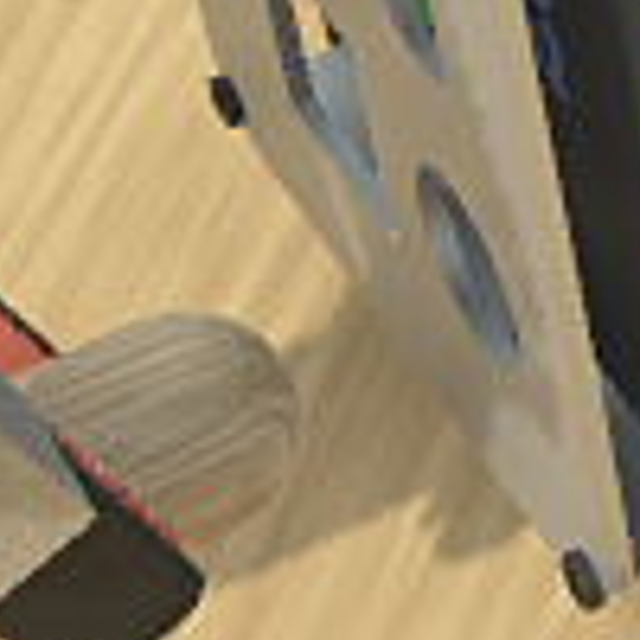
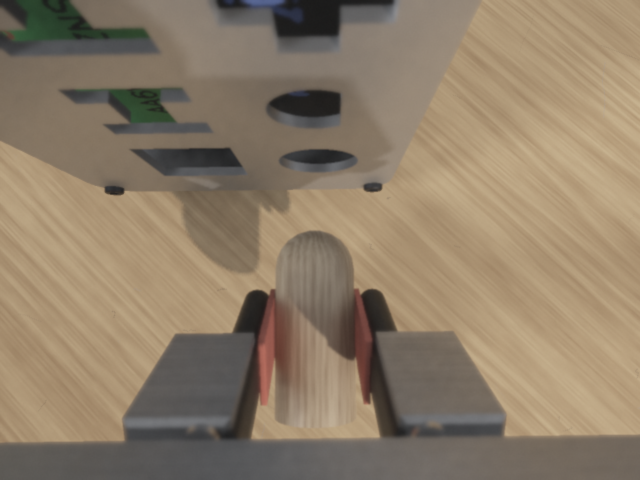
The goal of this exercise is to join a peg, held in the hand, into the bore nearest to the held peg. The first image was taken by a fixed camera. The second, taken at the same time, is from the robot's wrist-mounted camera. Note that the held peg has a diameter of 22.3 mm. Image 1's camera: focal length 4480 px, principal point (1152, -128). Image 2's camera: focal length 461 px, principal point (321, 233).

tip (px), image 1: (288, 379)
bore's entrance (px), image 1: (467, 270)
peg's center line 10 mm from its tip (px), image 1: (192, 422)
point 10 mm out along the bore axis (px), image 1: (374, 312)
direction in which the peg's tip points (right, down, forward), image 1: [0.84, -0.37, 0.39]
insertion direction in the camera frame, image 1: [0.84, -0.37, 0.39]
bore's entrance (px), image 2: (318, 161)
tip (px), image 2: (314, 231)
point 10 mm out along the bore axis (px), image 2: (318, 196)
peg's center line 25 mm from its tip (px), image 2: (315, 319)
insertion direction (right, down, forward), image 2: [-0.01, -0.99, 0.14]
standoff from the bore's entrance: 19.4 mm
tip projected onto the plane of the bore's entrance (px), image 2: (314, 166)
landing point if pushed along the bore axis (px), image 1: (469, 296)
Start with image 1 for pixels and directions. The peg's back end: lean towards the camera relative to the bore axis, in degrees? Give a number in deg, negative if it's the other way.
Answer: 0
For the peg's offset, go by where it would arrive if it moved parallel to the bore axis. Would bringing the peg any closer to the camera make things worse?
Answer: No
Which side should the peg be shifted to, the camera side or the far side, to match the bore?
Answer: The camera side, 4.2 mm.
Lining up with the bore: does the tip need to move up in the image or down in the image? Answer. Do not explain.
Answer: up
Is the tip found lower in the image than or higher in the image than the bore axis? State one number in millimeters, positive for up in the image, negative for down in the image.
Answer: -2.5
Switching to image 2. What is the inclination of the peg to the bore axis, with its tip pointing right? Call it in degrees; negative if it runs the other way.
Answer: 0
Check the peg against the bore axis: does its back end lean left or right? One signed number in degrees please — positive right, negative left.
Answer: 0
